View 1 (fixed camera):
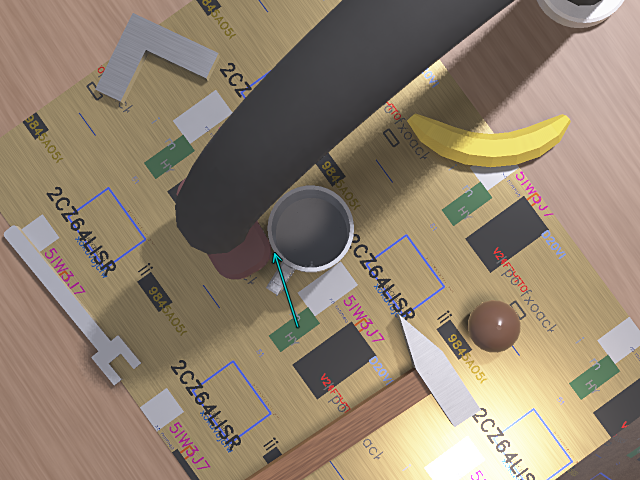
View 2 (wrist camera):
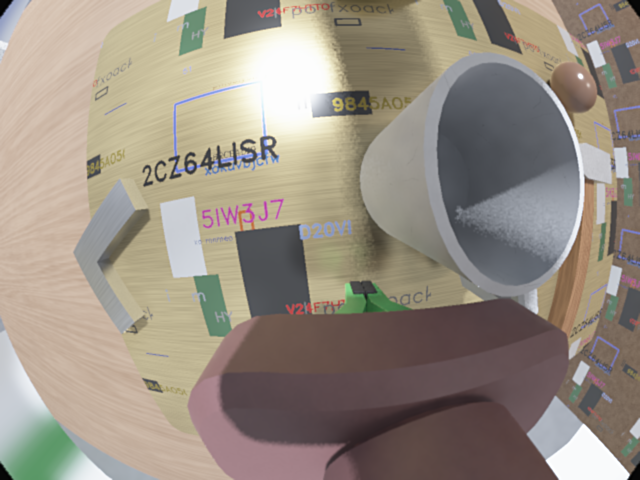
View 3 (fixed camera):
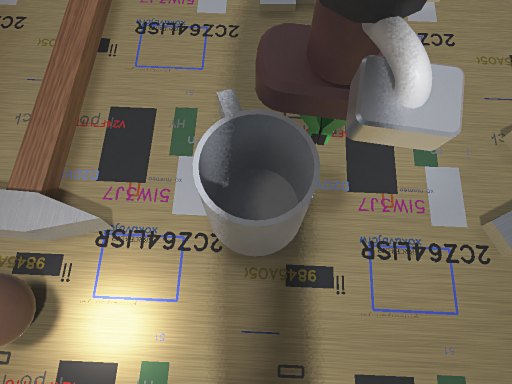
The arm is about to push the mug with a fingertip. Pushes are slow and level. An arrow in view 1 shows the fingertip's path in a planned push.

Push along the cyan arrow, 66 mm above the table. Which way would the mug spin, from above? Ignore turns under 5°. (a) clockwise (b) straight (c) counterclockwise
a
